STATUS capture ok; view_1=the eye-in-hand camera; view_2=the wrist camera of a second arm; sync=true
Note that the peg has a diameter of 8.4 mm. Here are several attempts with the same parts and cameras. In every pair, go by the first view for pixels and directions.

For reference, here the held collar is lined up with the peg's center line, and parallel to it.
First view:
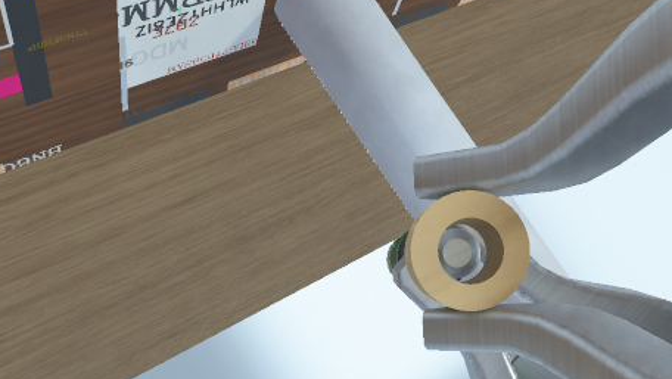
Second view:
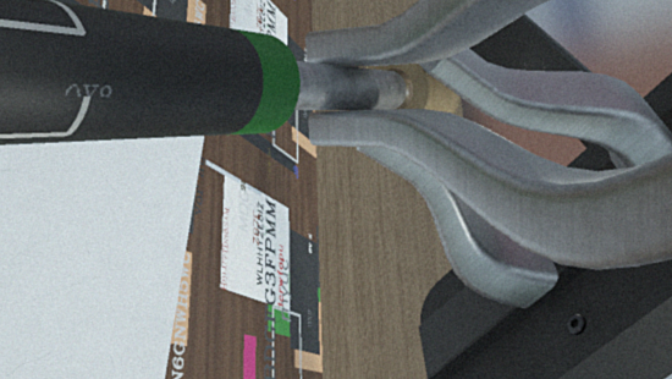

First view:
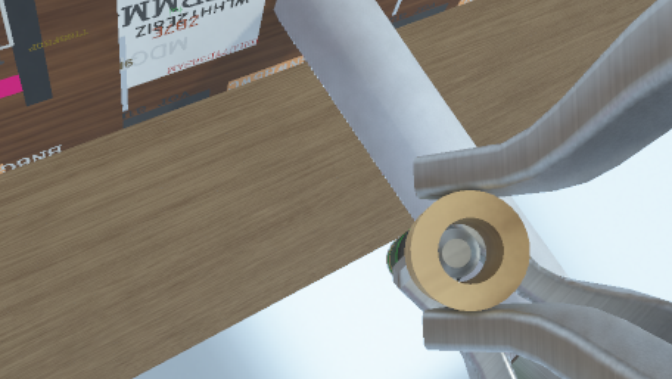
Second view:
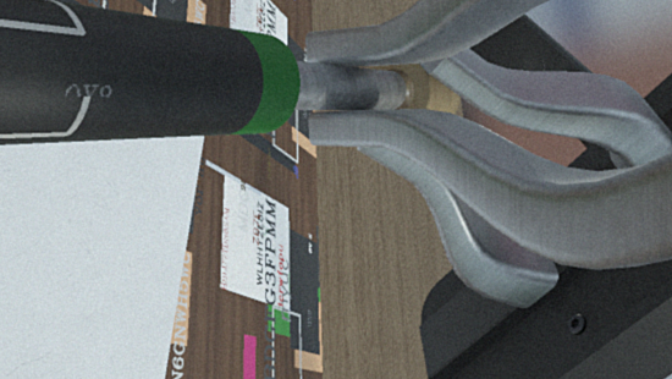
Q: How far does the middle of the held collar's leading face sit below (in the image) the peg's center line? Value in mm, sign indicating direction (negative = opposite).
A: 0.0

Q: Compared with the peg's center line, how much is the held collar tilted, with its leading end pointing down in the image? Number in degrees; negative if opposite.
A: 0
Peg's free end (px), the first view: [456, 253]
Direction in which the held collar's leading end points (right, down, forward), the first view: [-0.16, -0.05, 0.98]

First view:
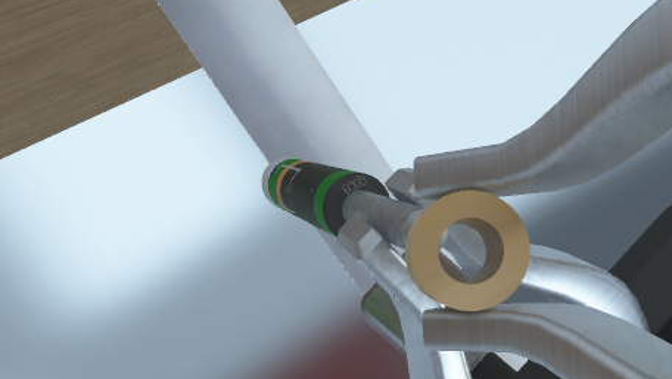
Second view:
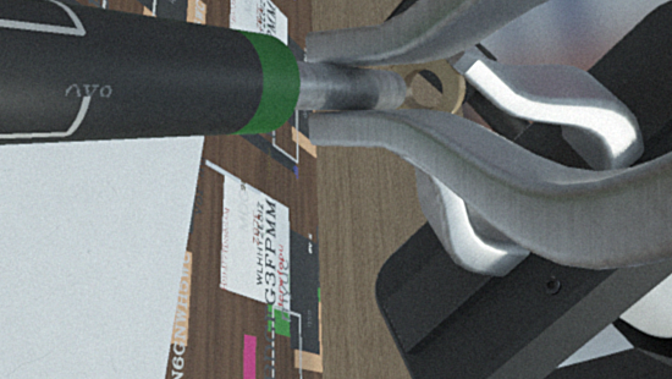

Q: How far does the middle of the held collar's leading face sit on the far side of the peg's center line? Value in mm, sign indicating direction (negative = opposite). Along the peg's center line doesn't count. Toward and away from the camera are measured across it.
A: +2.3

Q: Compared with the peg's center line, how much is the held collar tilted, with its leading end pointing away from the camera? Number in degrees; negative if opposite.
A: +19
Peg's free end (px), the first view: [429, 234]
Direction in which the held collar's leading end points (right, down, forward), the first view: [-0.16, -0.05, 0.98]

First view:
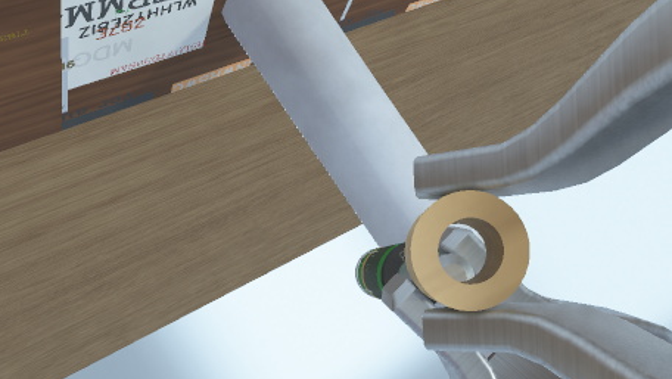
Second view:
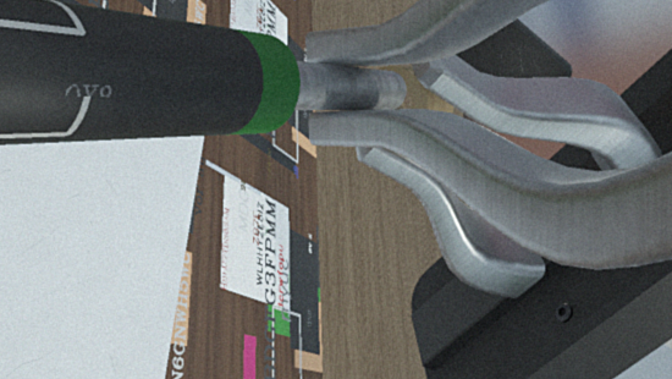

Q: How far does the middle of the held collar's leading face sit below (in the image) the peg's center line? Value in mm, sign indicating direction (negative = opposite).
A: -4.2

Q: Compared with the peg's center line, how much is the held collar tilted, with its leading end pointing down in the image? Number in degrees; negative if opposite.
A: 0
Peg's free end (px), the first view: [453, 278]
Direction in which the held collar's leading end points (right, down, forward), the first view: [-0.16, -0.05, 0.98]
